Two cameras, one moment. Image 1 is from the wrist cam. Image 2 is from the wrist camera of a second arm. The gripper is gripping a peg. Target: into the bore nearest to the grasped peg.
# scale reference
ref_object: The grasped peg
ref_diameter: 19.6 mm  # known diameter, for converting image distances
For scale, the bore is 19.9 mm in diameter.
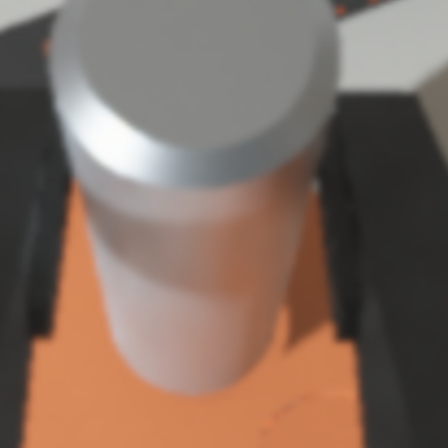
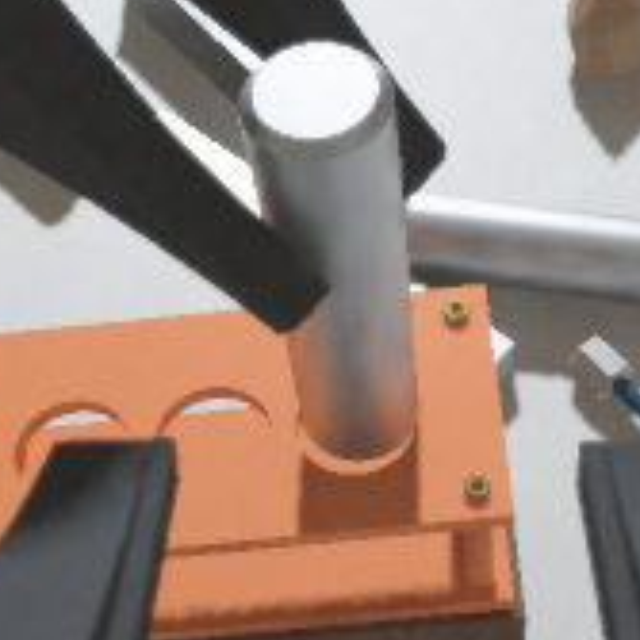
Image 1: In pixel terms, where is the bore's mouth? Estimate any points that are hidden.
(205, 317)
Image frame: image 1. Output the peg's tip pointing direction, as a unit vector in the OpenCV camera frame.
[0.00, 0.35, 0.94]
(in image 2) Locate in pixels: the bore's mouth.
(355, 422)
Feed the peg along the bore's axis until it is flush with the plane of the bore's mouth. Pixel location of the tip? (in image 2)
(361, 417)
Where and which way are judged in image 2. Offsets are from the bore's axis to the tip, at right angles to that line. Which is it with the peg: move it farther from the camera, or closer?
Move it closer to the camera, 1 mm.
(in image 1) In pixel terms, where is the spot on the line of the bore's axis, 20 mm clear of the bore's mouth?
(207, 273)
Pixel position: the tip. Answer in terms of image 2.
(361, 416)
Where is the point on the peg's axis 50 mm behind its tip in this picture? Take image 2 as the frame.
(333, 222)
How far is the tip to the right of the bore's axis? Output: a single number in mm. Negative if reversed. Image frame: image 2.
1
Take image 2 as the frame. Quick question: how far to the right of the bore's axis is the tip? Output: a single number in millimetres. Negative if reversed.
1
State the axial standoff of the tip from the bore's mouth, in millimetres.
0 mm
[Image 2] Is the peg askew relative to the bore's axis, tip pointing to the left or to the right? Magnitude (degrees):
left, 0.3°
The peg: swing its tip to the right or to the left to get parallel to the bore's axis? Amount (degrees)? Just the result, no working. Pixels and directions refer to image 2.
right, 0.3°
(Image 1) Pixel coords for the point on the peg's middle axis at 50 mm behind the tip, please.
(195, 170)
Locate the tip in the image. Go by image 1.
(193, 315)
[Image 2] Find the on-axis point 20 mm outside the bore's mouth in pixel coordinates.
(344, 353)
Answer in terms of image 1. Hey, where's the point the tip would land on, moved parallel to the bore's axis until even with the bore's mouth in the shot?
(193, 315)
